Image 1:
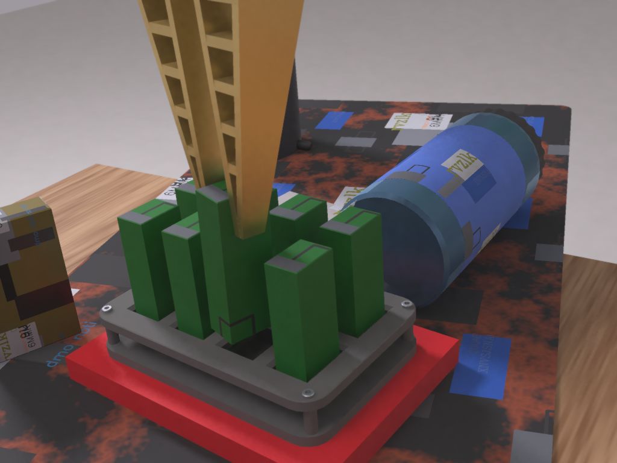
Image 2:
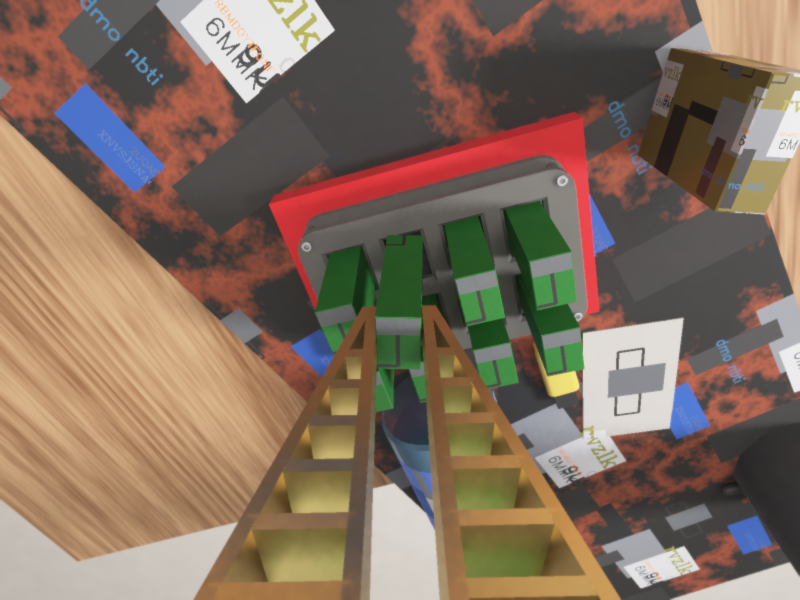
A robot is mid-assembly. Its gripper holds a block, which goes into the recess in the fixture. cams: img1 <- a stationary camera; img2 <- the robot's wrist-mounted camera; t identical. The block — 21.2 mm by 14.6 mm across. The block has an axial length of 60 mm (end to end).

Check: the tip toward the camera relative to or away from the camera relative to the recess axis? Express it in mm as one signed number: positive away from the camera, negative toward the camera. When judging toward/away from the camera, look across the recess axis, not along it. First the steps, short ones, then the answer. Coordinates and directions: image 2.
Image 2: tip at x=405, y=257, recess at x=408, y=260
Image 1: tip at x=244, y=326, recess at x=255, y=335
Let g be the gap along the axis, d the offset away from image 2's camera, and s the offset to the right in image 2
s ≈ -1.4 mm
In image 2 it looks -1.2 mm out along the axis: 0.46 g + 0.89 d + 0.01 s = -1.2
In image 1 it looks 4.2 mm out along the axis: 0.83 g + 0.29 d + 0.47 s = 4.2
Solving: g = 7.7 mm, d = -5.3 mm
Answer: -5.3
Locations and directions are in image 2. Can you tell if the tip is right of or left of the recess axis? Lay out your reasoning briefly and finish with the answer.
Tip at x=405, y=257, recess at x=408, y=260
Gap along the axis ≈ 7.8 mm
Pushed straight in, it lands at x=405, y=249
Its miss has a component of 3.2 px left
Scale that way ≈ 2.28 px/mm
Offset = 3.2 / 2.28 = 1.4 mm
Answer: Left
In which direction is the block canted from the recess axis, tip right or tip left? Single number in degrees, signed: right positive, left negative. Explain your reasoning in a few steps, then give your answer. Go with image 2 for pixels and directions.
Tip at x=405, y=257
50 mm back along its center line: x=399, y=326
If it were straight, that would be at x=406, y=325
The difference has a component of 6.7 px left
At about 2.94 px/mm, that's 6.7 / 2.94 = 2.3 mm
Its rear end leans asin(2.3 / 50) = 3° that way, so its tip points right
Answer: +3
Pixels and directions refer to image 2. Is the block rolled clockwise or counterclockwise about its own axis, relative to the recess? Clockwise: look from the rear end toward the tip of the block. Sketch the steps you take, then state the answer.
Across its tip, its midline runs from x=388, y=257 to x=422, y=257
Matched to the recess, that would run from x=388, y=261 to x=422, y=253
So it's rolled about 15° clockwise
Answer: Clockwise
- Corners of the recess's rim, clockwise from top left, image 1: x=220, y=344, x=258, y=316, x=289, y=327, x=252, y=357
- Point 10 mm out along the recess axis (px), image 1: x=252, y=314
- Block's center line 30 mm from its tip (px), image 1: x=238, y=259
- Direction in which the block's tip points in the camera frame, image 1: [0.04, 0.88, 0.47]
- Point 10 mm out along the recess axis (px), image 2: x=408, y=271
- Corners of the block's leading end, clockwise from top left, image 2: x=387, y=234, x=422, y=235, x=422, y=279, x=388, y=279
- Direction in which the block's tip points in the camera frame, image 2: [0.05, -0.54, 0.84]
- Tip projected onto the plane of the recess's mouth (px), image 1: x=246, y=342
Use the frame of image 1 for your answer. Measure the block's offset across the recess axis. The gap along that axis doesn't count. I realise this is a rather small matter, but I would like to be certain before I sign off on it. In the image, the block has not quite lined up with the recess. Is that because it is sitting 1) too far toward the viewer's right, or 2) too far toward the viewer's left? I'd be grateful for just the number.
2
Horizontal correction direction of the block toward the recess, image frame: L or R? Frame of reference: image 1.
R
